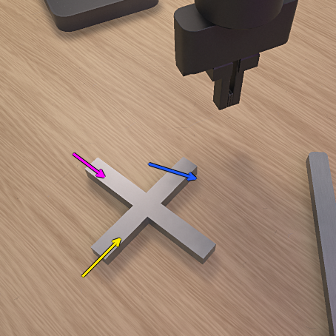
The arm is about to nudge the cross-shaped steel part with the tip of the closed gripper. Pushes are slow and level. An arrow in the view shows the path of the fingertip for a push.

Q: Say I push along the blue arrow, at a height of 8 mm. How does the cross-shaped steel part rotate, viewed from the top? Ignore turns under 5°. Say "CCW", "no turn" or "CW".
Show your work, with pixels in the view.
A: The push goes from (149, 164) to (194, 178).
In the view, it goes mostly right.
The center of mass is at (147, 208).
The push's line passes above the center of mass.
Pushing right, above the center of mass, turns it clockwise.
Answer: CW
